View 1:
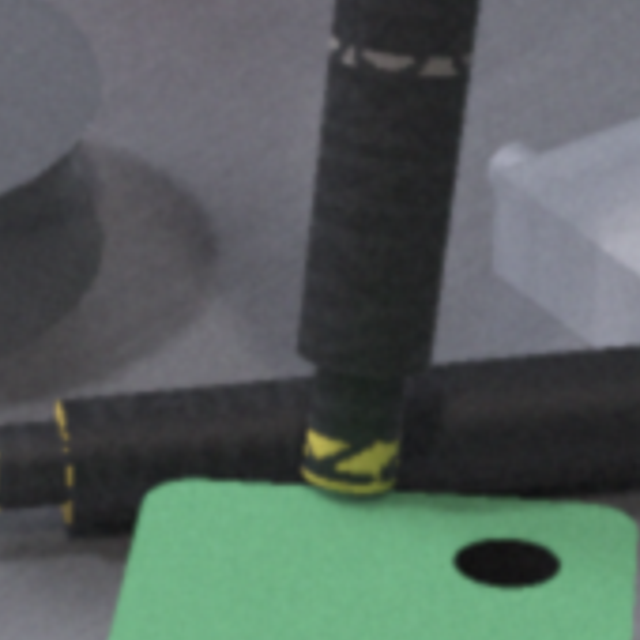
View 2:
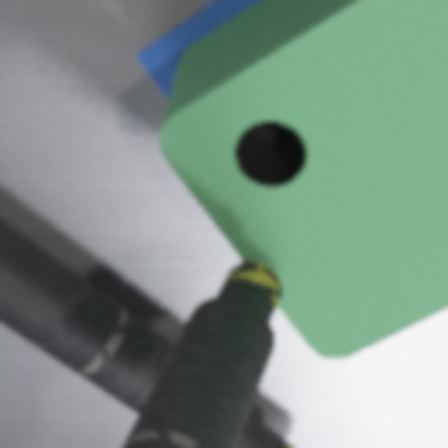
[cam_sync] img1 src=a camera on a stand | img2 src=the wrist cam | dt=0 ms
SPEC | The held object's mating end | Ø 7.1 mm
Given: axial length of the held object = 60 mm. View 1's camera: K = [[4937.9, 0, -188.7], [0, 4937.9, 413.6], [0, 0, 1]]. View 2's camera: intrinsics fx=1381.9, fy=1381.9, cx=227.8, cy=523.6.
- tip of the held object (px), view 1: (348, 478)
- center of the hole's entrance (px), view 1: (506, 563)
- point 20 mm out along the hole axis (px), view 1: (518, 320)
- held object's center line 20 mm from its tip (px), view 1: (379, 227)
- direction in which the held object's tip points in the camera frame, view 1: [-0.09, 0.95, 0.29]
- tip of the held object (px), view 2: (254, 285)
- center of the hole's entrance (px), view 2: (271, 154)
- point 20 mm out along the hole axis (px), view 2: (258, 252)
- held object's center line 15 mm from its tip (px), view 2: (219, 362)
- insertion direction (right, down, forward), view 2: [0.09, -0.68, 0.73]
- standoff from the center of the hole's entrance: 1 mm
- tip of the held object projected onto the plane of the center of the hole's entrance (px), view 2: (255, 281)
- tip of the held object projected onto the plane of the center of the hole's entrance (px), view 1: (348, 487)
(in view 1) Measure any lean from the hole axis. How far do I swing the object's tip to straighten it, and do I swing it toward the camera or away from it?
10.1°, away from the camera
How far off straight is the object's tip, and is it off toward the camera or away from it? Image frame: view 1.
10.1°, toward the camera
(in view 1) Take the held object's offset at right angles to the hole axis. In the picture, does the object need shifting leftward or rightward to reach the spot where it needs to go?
It needs shifting rightward.
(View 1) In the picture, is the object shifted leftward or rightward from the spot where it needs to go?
It's shifted leftward.
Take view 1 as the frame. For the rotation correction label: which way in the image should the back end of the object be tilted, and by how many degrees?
Left, 4.9°
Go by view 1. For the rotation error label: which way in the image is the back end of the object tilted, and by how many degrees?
Right, 4.9°
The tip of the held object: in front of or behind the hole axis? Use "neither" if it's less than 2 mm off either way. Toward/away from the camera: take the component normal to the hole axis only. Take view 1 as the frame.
behind
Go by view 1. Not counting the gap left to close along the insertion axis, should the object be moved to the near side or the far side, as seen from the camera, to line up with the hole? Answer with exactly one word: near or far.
near
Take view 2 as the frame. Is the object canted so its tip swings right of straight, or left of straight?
Right
